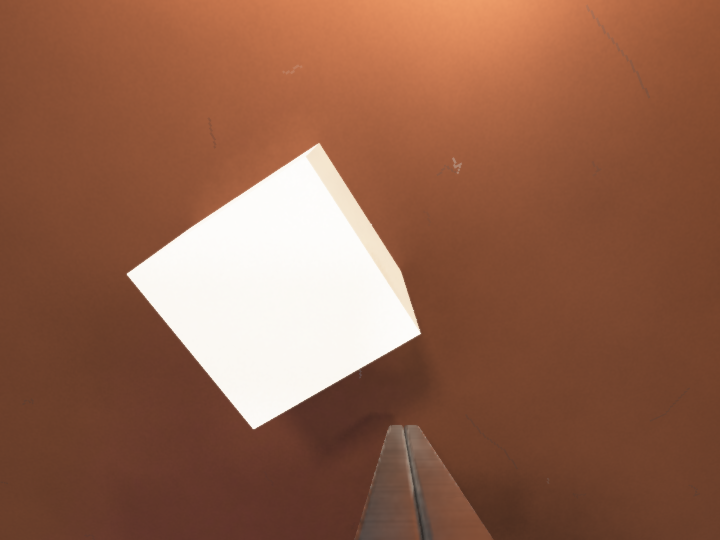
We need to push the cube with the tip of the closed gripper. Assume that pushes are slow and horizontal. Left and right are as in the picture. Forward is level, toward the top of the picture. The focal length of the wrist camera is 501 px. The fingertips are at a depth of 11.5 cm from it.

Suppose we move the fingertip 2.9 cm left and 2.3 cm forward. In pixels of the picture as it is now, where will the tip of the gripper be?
(273, 343)

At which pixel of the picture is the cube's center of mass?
(289, 272)

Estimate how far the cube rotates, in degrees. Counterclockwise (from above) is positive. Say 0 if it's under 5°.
-23

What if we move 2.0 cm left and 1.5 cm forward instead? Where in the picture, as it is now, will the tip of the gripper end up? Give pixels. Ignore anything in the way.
(314, 375)
